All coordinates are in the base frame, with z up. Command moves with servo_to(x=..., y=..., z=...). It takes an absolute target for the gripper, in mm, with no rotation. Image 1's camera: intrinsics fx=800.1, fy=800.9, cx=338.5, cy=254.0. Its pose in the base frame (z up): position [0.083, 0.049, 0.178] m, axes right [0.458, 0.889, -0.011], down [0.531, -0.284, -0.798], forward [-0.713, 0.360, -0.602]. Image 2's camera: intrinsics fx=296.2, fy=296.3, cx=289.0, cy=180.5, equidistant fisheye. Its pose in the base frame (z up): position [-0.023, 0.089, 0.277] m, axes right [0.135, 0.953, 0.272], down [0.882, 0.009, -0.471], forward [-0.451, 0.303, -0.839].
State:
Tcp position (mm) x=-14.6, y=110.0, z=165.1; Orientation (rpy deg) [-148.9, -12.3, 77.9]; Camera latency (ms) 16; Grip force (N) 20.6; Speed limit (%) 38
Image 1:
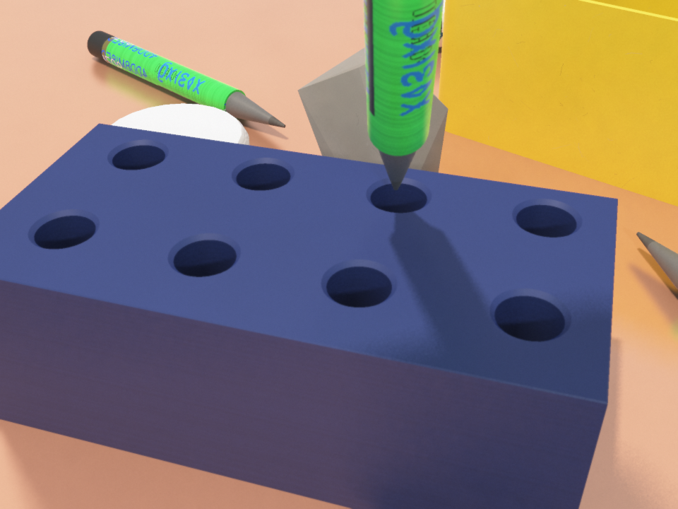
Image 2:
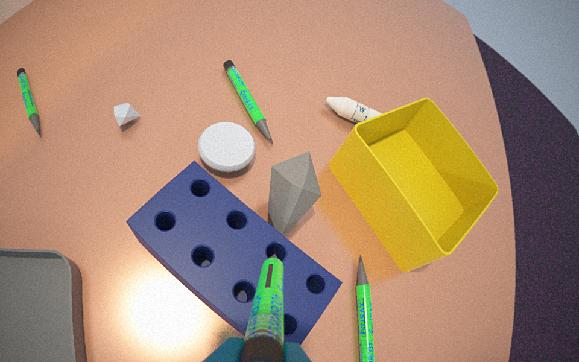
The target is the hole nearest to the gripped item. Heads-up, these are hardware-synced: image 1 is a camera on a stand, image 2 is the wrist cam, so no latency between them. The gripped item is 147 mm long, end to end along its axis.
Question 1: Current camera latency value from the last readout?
16 ms

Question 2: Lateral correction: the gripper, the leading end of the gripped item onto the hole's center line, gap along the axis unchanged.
servo_to(x=-18.1, y=113.2, z=165.1)
